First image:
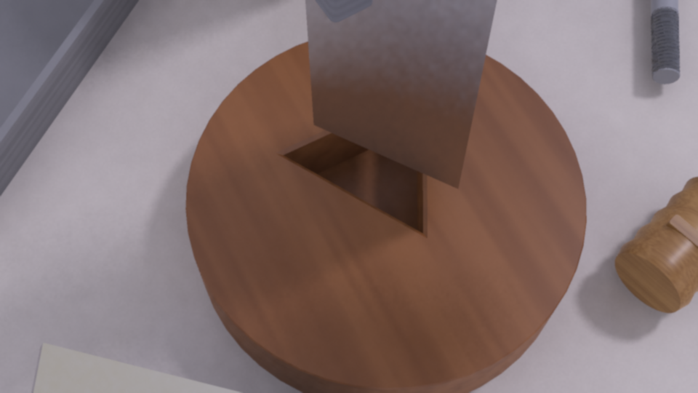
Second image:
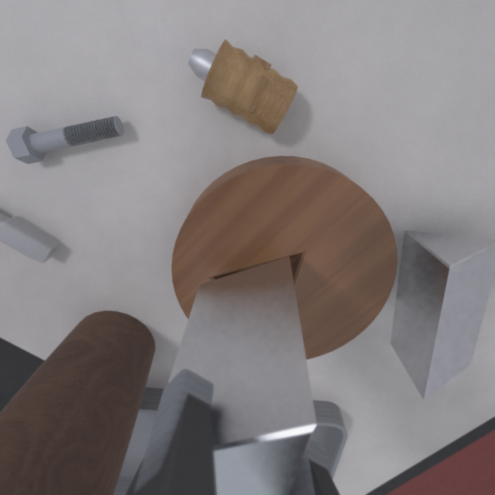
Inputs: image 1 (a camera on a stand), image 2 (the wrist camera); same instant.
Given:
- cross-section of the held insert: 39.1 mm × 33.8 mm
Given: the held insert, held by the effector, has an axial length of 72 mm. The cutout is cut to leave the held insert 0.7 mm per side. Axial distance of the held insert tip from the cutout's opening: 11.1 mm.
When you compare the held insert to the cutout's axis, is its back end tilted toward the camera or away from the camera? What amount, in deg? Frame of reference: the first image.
Away, 3°

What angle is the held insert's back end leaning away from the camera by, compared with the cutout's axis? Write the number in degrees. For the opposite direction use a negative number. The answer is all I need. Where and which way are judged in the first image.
3

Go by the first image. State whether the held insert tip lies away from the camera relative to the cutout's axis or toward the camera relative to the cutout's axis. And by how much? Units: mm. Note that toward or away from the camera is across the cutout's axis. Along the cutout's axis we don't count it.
Away, 4.0 mm

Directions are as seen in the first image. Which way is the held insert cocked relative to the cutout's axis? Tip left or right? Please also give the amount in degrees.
Right, 1°

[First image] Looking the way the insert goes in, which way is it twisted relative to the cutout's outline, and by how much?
Counterclockwise, 4°

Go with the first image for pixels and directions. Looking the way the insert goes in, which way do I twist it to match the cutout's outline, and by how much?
Clockwise, 4°

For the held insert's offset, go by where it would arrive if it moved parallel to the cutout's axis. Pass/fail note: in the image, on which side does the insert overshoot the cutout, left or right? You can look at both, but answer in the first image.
Right

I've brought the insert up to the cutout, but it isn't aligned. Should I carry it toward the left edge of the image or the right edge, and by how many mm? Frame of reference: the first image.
The left edge, 6.3 mm
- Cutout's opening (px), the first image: (376, 156)
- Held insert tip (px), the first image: (404, 123)
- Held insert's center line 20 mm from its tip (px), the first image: (409, 75)
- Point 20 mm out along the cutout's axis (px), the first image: (379, 115)
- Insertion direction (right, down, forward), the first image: [-0.01, 0.44, 0.90]
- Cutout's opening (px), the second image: (264, 288)
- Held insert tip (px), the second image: (253, 291)
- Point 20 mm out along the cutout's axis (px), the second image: (266, 315)
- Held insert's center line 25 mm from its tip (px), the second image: (251, 332)
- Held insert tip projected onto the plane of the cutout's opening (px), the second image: (252, 278)
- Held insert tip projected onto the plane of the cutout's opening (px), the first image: (402, 145)

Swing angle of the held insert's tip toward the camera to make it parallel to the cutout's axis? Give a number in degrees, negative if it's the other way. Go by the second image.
-1
